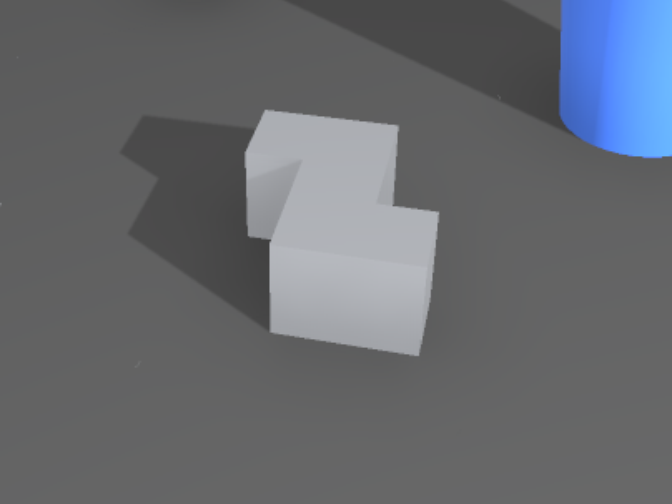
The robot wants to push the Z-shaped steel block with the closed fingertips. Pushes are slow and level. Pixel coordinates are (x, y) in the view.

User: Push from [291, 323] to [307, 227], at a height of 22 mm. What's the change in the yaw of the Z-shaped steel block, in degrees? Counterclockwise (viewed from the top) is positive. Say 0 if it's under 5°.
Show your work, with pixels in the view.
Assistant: In the view, it goes mostly up.
The center of mass is at [336, 224]. Projected to the push's height, it's at [337, 212].
The push's line passes left of the center of mass.
Pushing up, left of the center of mass, turns it clockwise.
Answer: -23
